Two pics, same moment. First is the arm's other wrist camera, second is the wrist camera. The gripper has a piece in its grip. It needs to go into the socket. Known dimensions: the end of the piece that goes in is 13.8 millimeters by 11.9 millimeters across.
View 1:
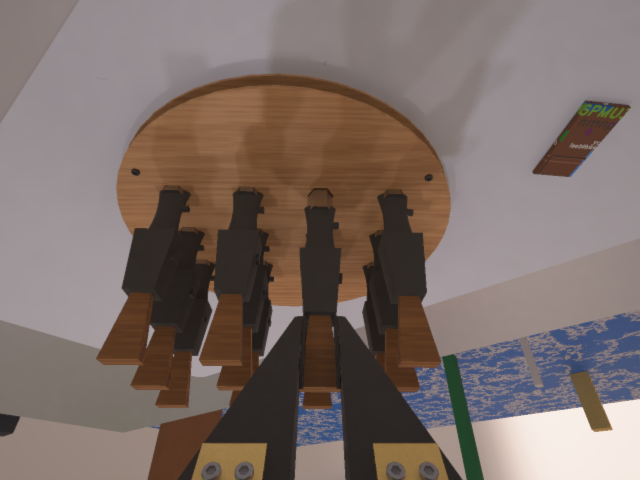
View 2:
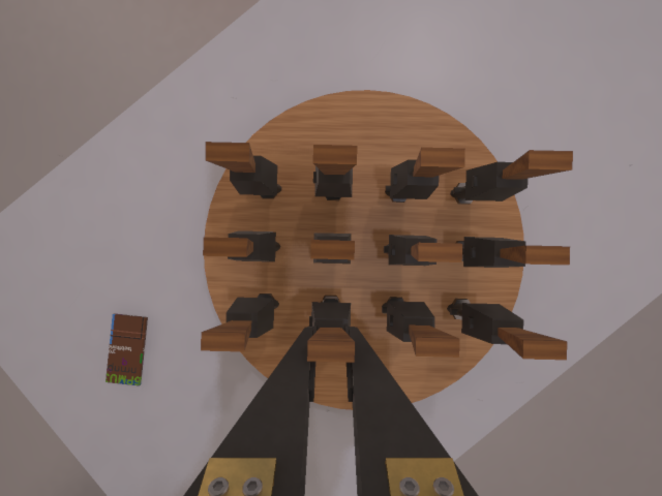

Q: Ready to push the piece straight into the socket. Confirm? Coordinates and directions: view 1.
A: Yes. It's lined up and straight, so guide it straight in.
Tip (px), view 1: [320, 197]
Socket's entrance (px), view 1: [320, 196]
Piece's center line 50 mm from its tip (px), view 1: [319, 275]
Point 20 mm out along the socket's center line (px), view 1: [320, 224]
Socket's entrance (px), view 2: [330, 305]
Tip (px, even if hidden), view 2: [330, 305]
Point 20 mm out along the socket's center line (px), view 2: [330, 311]
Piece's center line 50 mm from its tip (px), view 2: [331, 322]
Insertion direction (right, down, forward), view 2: [0.00, -0.01, 1.00]
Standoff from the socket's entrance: 1.0 mm
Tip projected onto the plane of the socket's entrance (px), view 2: [330, 305]
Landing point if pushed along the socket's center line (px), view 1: [320, 196]
